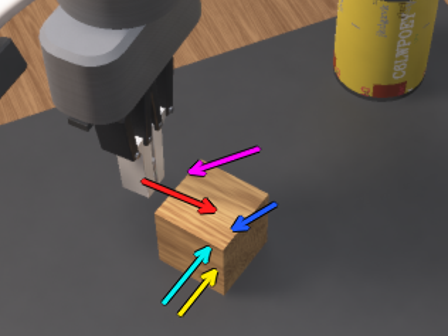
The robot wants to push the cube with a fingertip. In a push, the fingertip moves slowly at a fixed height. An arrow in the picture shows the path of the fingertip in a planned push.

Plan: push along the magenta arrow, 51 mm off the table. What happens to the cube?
It slides, and turns counterclockwise by about 30° (seen from above).
